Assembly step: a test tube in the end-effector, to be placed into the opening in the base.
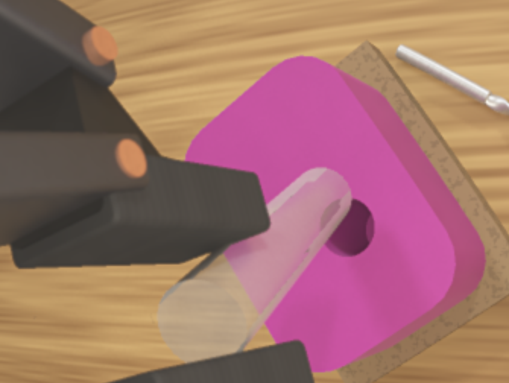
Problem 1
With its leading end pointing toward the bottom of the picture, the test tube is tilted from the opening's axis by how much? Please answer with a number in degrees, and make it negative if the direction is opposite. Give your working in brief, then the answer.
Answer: Leading end at (323, 195)
50 mm back along its center line: (252, 270)
If it were straight, that would be at (200, 179)
The difference has a component of 86.7 px toward the bottom of the picture
At about 6.29 px/mm, that's 86.7 / 6.29 = 13.8 mm
Its tail end leans asin(13.8 / 50) = 16° that way, so its leading end points toward the top of the picture
=> -16
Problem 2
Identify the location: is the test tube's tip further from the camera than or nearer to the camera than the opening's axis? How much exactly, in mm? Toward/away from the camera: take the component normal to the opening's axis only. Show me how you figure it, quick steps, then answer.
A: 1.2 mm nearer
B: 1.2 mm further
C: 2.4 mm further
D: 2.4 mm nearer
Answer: Leading end at (323, 195), opening at (346, 227)
Gap along the axis ≈ 12.8 mm
Pushed straight in, it lands at (344, 198)
Its miss has a component of 4.7 px further from the camera
Scale that way ≈ 4.0 px/mm
Offset = 4.7 / 4.0 = 1.2 mm
=> B
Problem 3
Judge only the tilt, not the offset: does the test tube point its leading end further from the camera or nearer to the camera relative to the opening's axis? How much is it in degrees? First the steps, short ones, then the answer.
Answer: Leading end at (323, 195)
50 mm back along its center line: (252, 270)
If it were straight, that would be at (200, 179)
The difference has a component of 50.8 px nearer to the camera
At about 5.44 px/mm, that's 50.8 / 5.44 = 9.3 mm
Its tail end leans asin(9.3 / 50) = 11° that way, so its leading end points further from the camera
=> Further, 11 deg
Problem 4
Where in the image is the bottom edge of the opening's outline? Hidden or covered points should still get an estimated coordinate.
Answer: (343, 256)
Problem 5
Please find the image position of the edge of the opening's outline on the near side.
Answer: (374, 230)
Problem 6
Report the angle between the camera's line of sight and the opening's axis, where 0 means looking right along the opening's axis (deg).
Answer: 21 deg
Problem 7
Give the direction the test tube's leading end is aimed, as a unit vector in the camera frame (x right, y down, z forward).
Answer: [0.34, -0.35, 0.87]
